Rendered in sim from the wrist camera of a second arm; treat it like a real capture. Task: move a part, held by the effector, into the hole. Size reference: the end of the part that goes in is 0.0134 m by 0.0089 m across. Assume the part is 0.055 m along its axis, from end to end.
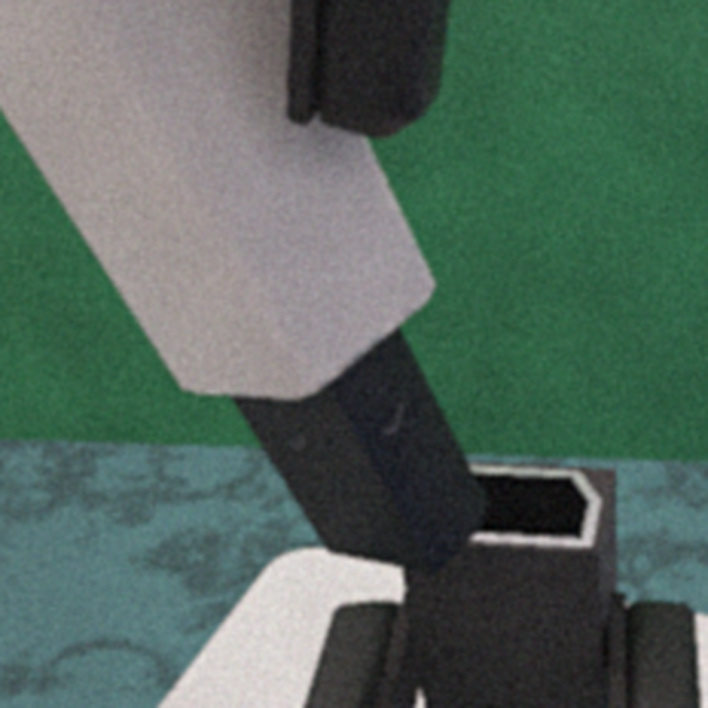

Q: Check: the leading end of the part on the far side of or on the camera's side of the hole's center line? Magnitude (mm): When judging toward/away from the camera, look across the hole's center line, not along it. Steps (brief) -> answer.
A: Leading end at [416, 531], hole at [510, 504]
Gap along the axis ≈ 2.7 mm
Pushed straight in, it lands at [420, 558]
Its miss has a component of 44.8 px towards the camera
Scale that way ≈ 6.83 px/mm
Offset = 44.8 / 6.83 = 6.6 mm
Answer: 6.6 mm to the camera's side
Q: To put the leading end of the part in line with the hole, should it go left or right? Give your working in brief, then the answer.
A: Leading end at [416, 531], hole at [510, 504]
Gap along the axis ≈ 2.7 mm
Pushed straight in, it lands at [420, 558]
Its miss has a component of 95.4 px left
Scale that way ≈ 11.8 px/mm
Offset = 95.4 / 11.8 = 8.1 mm
Answer: Right
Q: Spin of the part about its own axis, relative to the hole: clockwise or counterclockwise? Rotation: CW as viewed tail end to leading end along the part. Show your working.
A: Across its leading end, its midline runs from [380, 566] to [451, 498]
Matched to the hole, that would run from [403, 565] to [428, 500]
So it's rolled about 30° clockwise
Answer: Clockwise
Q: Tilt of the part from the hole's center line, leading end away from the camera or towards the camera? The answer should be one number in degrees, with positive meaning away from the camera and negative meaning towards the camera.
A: -5
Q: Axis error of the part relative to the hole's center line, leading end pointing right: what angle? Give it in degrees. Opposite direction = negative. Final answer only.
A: 19
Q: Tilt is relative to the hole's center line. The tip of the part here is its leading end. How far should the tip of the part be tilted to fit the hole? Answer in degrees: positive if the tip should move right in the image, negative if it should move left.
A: -19°
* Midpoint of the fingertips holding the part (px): [107, 46]
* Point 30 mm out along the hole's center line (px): [480, 154]
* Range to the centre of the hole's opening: 10.9 cm
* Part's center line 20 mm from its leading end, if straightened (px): [382, 300]
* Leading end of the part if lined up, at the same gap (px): [508, 478]
